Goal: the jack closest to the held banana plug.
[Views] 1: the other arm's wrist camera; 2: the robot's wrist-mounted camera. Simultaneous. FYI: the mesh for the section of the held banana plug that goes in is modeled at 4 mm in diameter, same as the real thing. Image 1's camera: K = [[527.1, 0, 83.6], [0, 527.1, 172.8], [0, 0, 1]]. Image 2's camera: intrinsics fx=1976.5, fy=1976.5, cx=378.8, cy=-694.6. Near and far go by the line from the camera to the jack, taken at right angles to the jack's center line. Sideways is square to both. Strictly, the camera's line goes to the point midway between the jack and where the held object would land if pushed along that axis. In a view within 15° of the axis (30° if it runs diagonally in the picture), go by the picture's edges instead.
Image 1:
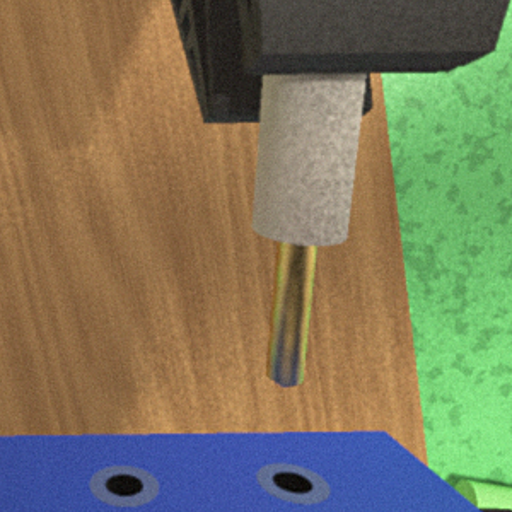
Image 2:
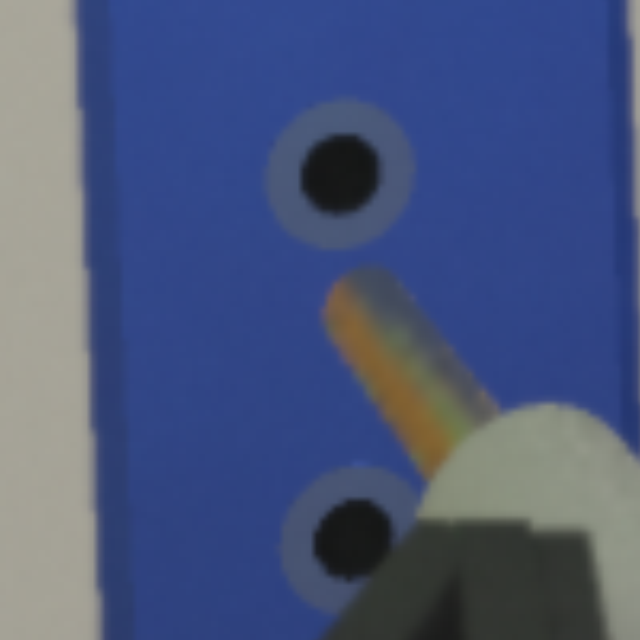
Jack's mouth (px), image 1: [292, 482]
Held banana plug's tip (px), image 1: [283, 380]
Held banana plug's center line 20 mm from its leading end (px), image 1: [299, 212]
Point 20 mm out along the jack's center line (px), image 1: [292, 306]
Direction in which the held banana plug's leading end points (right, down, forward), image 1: [0.00, 0.98, 0.22]
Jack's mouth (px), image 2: [340, 174]
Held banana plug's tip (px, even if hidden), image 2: [360, 303]
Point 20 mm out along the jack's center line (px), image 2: [403, 388]
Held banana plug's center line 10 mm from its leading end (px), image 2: [444, 418]
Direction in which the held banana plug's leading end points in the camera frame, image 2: [-0.36, -0.01, 0.93]
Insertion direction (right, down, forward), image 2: [-0.15, -0.01, 0.99]
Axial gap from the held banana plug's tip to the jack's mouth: 11.4 mm
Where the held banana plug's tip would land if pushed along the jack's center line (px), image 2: [328, 190]
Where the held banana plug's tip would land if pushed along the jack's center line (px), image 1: [283, 479]
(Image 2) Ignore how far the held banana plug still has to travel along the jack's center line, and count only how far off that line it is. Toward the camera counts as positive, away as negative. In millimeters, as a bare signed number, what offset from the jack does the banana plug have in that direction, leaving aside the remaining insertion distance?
-0.6
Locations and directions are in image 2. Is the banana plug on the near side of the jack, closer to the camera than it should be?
No
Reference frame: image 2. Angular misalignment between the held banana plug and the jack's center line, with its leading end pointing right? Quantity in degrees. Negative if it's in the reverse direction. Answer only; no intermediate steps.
-11.8
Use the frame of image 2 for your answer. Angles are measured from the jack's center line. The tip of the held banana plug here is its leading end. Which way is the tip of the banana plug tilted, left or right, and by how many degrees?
Left, 11.8 degrees
